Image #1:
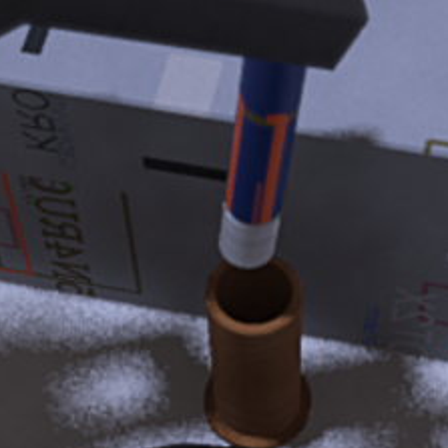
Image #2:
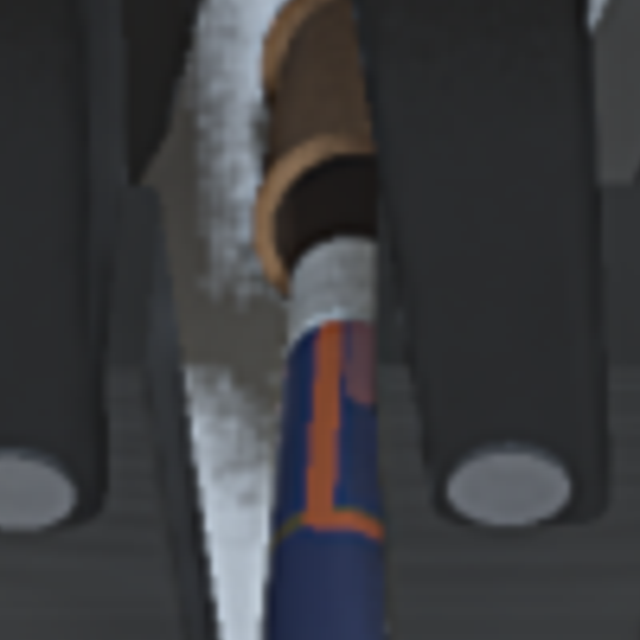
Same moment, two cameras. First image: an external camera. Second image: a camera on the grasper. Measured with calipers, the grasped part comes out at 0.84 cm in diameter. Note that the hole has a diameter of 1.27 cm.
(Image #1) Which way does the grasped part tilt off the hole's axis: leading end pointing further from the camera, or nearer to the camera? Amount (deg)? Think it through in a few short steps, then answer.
If it were straight, the grasped part would be seen about 34° from end-on
It's seen about 36° from end-on
Its rear end leans 36 - 34 = 2° further from the camera, so its leading end points nearer to the camera
Answer: 2° nearer
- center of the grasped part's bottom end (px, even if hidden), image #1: (246, 248)
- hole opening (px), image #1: (253, 291)
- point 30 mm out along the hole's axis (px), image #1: (250, 180)
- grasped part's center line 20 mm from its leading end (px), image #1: (258, 167)
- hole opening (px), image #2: (356, 231)
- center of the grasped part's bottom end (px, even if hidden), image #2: (351, 284)
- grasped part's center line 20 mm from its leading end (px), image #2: (342, 438)
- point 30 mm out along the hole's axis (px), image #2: (338, 403)
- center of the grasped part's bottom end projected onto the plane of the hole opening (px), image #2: (358, 219)
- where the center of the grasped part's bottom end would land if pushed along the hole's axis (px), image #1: (247, 291)
